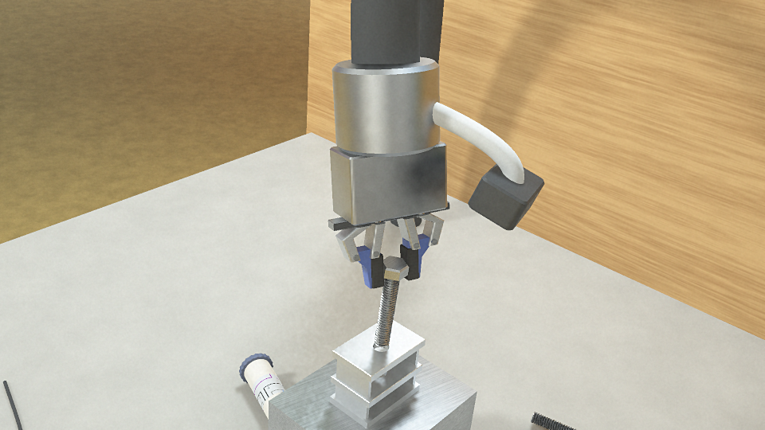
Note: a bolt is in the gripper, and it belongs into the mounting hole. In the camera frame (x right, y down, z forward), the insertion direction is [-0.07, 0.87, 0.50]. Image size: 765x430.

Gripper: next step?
Swing the bolt's rear end 3 deg to the left, pivoting on its tip. Shift the bolt 0.7 mm toward the viewer. Then push it straight in.
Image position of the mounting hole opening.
(381, 346)
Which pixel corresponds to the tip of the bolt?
(381, 342)
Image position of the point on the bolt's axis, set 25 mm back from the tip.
(385, 317)
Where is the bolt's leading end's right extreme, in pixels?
(389, 343)
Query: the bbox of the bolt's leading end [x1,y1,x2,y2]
[374, 338, 389, 347]
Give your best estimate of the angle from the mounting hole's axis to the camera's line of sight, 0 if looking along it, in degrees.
51 deg
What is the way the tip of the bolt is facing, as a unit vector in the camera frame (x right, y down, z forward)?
[-0.12, 0.85, 0.51]
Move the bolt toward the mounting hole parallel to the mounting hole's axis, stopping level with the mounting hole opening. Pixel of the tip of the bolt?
(381, 345)
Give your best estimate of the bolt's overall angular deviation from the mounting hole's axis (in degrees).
3 deg
